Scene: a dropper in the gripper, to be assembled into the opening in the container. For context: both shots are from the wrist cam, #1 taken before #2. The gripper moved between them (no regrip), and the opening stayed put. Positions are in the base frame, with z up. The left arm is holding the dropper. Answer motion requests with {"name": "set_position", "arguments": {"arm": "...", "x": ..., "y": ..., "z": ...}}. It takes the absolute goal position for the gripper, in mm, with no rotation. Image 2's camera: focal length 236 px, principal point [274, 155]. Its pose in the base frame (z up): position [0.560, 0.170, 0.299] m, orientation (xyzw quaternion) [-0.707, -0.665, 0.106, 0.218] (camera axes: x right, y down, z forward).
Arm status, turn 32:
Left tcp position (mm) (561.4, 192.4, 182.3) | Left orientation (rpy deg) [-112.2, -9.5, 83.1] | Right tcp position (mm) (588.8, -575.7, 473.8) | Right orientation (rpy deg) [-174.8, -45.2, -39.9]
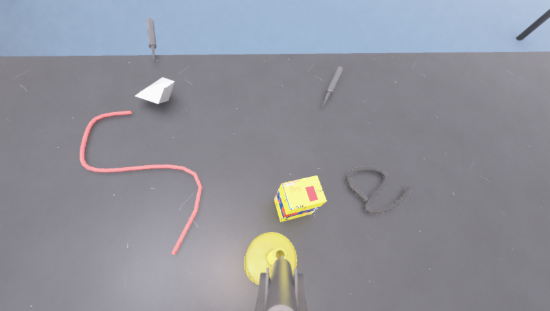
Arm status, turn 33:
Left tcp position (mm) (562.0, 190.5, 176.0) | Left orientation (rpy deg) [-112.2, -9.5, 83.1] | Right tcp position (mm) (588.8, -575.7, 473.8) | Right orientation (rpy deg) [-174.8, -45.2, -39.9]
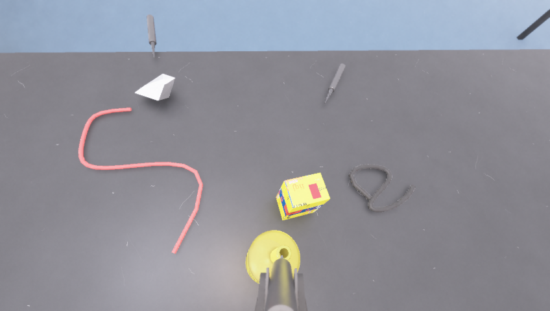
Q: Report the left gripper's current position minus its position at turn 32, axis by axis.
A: (0.6, -1.9, -6.3)
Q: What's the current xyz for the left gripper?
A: (562.0, 190.5, 176.0)
